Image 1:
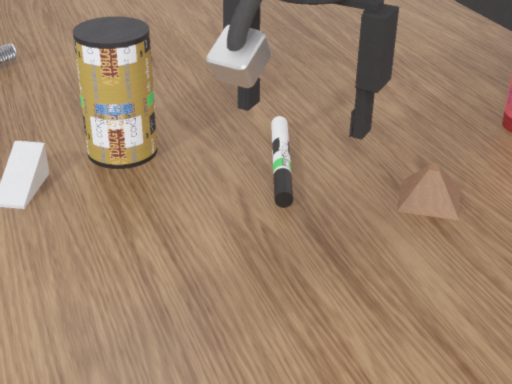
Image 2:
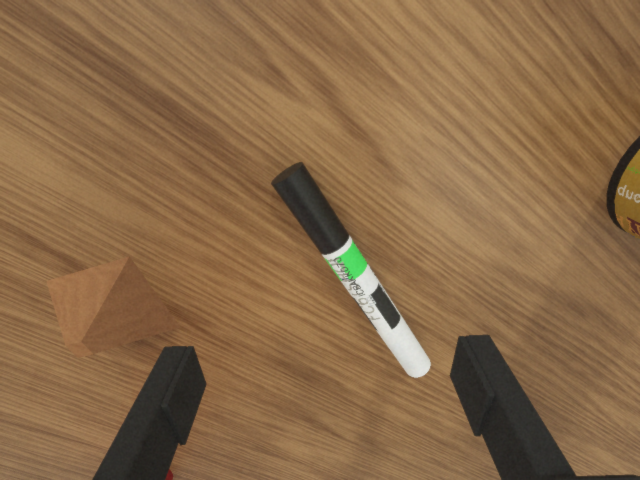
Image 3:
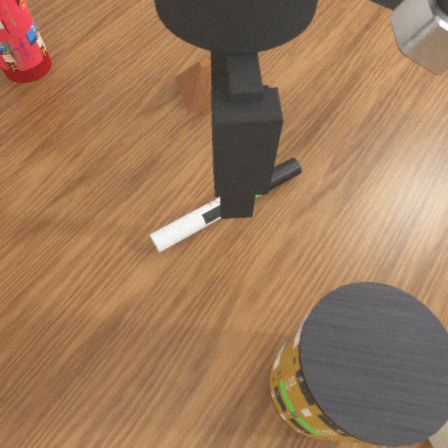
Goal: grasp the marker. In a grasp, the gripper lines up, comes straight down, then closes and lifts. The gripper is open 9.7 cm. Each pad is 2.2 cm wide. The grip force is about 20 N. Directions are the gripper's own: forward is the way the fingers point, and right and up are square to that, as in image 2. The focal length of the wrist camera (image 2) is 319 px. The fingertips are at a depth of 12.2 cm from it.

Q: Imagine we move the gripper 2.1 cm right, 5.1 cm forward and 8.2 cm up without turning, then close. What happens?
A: The fingers miss it, and close on air.

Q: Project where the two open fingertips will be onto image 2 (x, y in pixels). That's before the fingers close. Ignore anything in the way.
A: [246, 116] and [493, 103]

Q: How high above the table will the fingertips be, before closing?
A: 0.4 cm
